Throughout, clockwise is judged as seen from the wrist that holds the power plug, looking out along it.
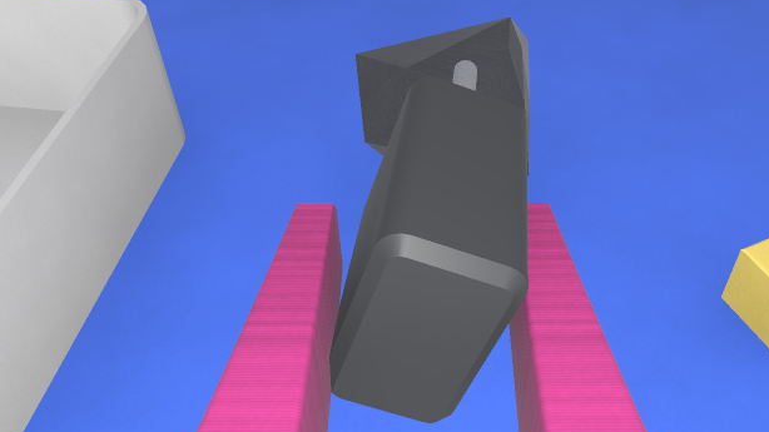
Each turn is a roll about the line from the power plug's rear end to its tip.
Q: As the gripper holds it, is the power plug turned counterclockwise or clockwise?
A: Clockwise
